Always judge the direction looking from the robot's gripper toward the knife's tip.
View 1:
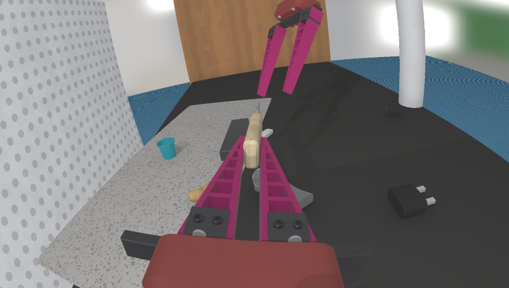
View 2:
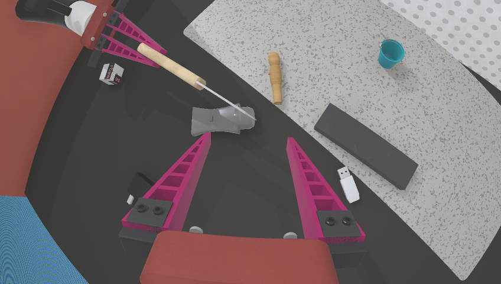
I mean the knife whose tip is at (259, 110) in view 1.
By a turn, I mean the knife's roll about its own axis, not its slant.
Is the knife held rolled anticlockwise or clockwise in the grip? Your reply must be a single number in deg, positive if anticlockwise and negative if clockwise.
5
